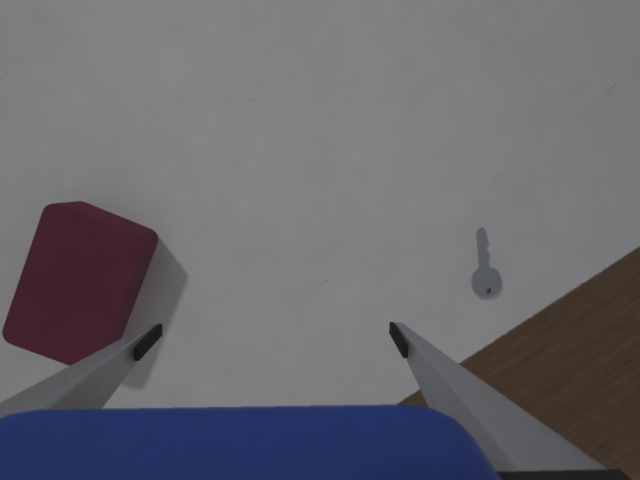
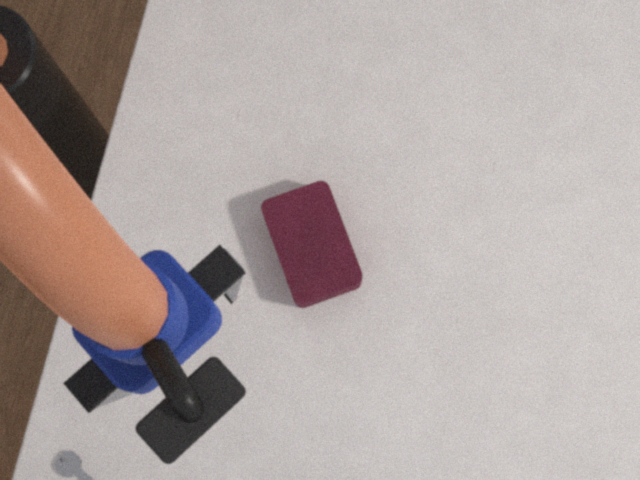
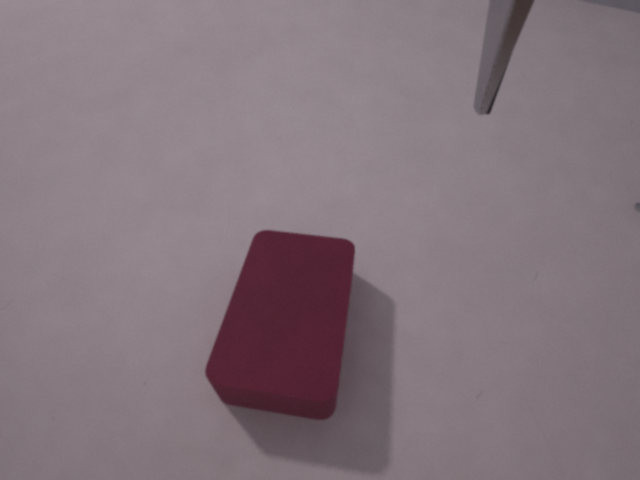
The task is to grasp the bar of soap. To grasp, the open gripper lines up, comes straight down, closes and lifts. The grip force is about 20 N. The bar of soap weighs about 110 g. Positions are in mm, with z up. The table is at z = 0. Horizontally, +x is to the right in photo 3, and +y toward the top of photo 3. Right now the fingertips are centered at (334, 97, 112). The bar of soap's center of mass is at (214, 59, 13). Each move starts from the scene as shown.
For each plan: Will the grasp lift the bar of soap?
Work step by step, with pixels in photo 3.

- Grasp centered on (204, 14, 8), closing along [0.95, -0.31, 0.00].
Open fingertips: (181, 378) and (356, 439)
Their height above the table: 8 mm
Way in: clear.
The fingers overlap it by 18 mm from their tips.
They meet a corner or a slope.
That's too steep for friction to hold.
Answer: No.

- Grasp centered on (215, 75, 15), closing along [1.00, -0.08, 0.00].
Open fingertips: (215, 281) and (371, 291)
Their height above the table: 15 mm
Way in: clear.
The fingers overlap it by 11 mm from their tips.
Width at the pads: 58 mm
Once gripped, the pads press on it head-on.
Weight: about 110 g
Center of mass: (290, 314), 16 mm horizontally from the middle of where it's gripped
The pads can hold that.
Answer: Yes.

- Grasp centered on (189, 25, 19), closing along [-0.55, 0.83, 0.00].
Open fingertips: (194, 305) and (275, 465)
Their height above the table: 19 mm
Way in: clear.
The fingers overlap it by 8 mm from their tips.
They meet a corner or a slope.
That's too steep for friction to hold.
Answer: No.

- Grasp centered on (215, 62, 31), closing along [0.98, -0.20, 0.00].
Open fingertips: (208, 276) and (378, 305)
Their height above the table: 31 mm
Way in: clear.
Between the pads: nothing. They close 5 mm short of it.
Answer: No.

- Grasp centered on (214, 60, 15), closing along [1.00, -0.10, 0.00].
Open fingertips: (209, 305) and (374, 318)
Their height above the table: 15 mm
Way in: clear.
The fingers overlap it by 12 mm from their tips.
Width at the pads: 58 mm
Once gripped, the pads press on it head-on.
Weight: about 110 g
Center of mass: (290, 314), 1 mm horizontally from the middle of where it's gripped
The pads can hold that.
Answer: Yes.

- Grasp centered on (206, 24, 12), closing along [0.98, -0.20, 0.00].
Open fingertips: (182, 365) and (361, 402)
Their height above the table: 12 mm
Way in: clear.
The fingers overlap it by 15 mm from their tips.
Width at the pads: 57 mm
Once gripped, the pads press on it head-on.
Weight: about 110 g
Center of mass: (290, 314), 36 mm horizontally from the middle of where it's gripped
The pads can hold that.
Answer: Yes.

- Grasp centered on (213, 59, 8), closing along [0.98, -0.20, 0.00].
Open fingertips: (212, 306) and (369, 334)
Their height above the table: 8 mm
Way in: clear.
The fingers overlap it by 19 mm from their tips.
Width at the pads: 57 mm
Once gripped, the pads press on it head-on.
Weight: about 110 g
Center of mass: (290, 314), 1 mm horizontally from the middle of where it's gripped
The pads can hold that.
Answer: Yes.

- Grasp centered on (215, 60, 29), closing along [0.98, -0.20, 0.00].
Open fingertips: (207, 282) and (377, 311)
Their height above the table: 29 mm
Way in: clear.
Between the pads: nothing. They close 3 mm short of it.
Answer: No.
